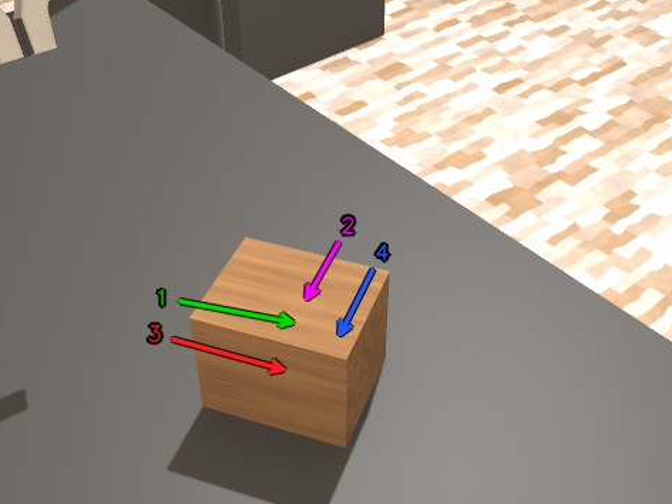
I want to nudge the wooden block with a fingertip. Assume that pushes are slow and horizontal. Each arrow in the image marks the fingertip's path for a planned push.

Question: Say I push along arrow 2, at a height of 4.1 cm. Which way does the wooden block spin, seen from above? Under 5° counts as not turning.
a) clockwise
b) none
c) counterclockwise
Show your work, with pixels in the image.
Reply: The push goes from (338, 243) to (307, 297).
In the image, it goes mostly down.
The center of mass is at (294, 339). Projected to the push's height, it's at (293, 322).
The push's line passes through the center of mass.
Pushing down, through the center of mass, slides it with almost no turn.
Answer: b
